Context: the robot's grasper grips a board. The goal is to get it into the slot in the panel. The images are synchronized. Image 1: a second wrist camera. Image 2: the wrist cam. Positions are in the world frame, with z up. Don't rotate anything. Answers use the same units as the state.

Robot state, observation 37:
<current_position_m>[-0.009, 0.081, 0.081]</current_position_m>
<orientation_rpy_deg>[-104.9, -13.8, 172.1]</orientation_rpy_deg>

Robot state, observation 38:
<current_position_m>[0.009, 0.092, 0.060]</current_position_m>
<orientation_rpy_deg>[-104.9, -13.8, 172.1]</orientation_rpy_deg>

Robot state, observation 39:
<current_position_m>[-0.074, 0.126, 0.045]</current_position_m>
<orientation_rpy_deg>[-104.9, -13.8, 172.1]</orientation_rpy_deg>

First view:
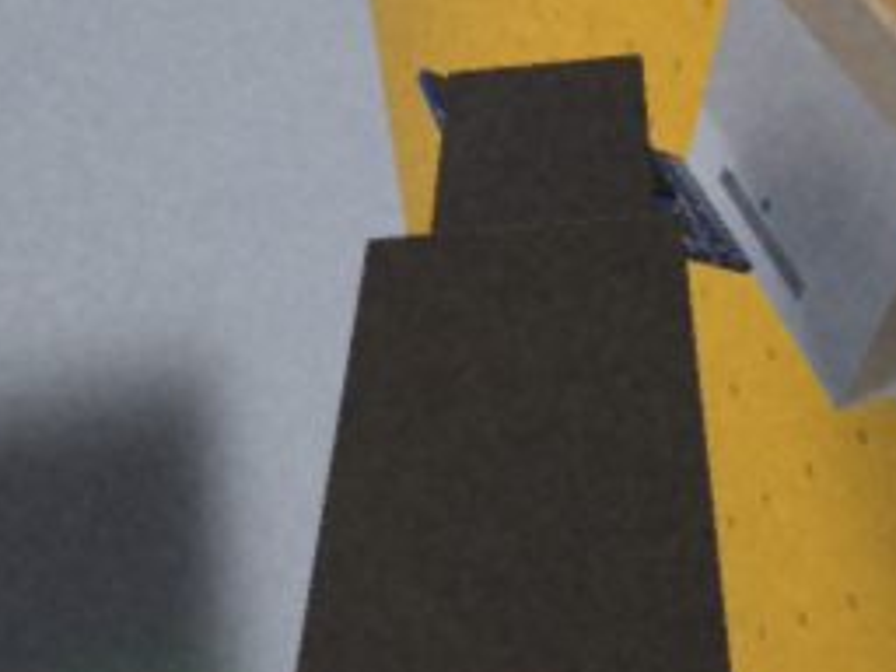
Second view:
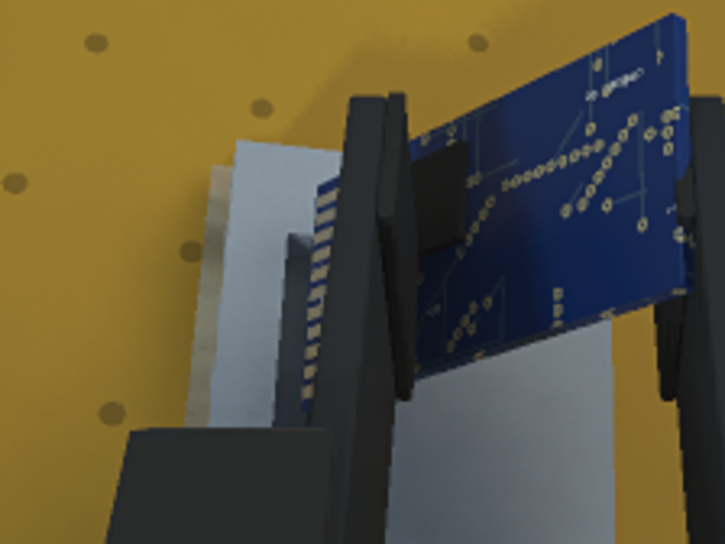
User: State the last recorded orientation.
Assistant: [-104.9, -13.8, 172.1]
